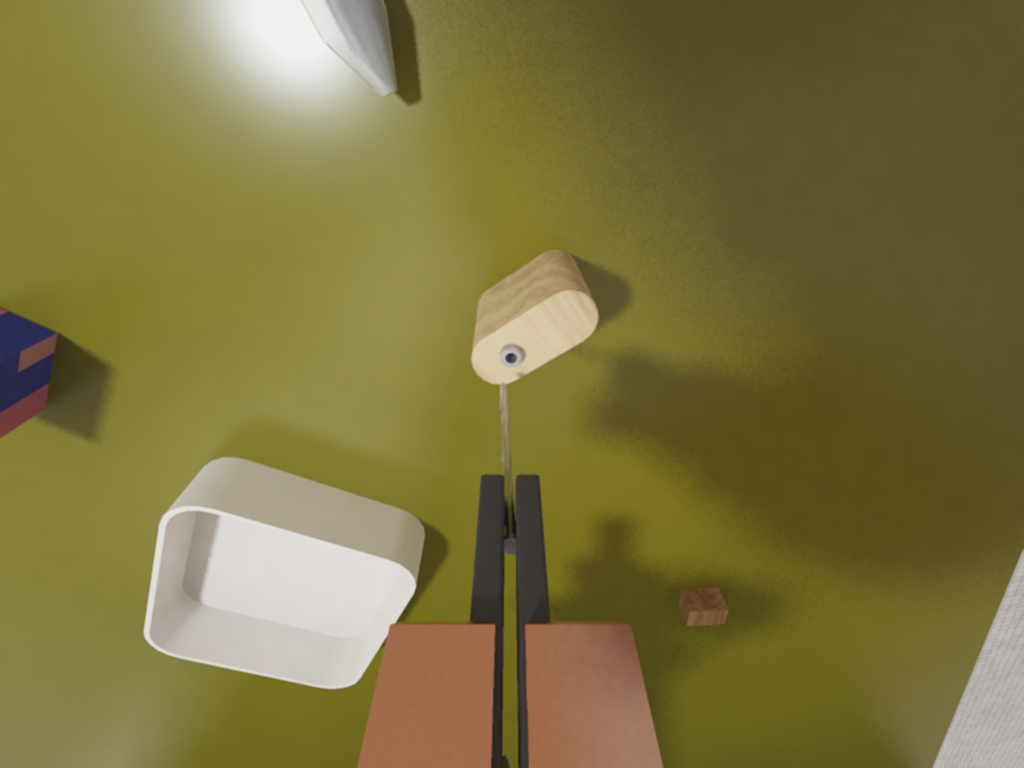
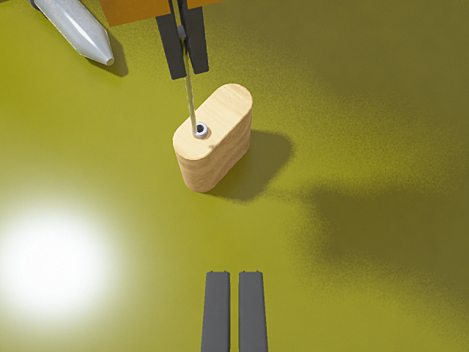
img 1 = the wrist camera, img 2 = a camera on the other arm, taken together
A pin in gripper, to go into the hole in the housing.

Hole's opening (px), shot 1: (511, 358)
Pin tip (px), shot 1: (503, 382)
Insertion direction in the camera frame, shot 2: [0.00, 0.35, 0.94]
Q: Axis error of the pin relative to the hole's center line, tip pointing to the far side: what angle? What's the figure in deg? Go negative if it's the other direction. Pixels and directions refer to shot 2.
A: -2.1
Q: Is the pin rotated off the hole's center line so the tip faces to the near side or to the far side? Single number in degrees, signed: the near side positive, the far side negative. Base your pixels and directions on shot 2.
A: 2.1
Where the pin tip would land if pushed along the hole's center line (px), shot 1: (503, 372)
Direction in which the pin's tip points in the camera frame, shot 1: [-0.04, -0.49, 0.87]
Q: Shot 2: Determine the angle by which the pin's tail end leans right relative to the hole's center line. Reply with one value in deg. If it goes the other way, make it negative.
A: 1.2
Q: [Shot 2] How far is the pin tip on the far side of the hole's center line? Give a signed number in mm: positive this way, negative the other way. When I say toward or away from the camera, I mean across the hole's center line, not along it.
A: -5
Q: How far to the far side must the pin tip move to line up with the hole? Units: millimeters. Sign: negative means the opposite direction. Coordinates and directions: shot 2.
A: 5
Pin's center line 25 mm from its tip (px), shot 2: (190, 102)
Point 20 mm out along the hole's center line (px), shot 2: (195, 105)
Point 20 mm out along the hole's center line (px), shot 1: (512, 393)
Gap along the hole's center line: 6 mm
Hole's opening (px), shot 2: (199, 128)
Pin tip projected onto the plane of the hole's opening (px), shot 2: (196, 140)
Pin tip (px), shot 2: (195, 134)
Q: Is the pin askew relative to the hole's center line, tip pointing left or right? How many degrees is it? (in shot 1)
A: 1.4 degrees left
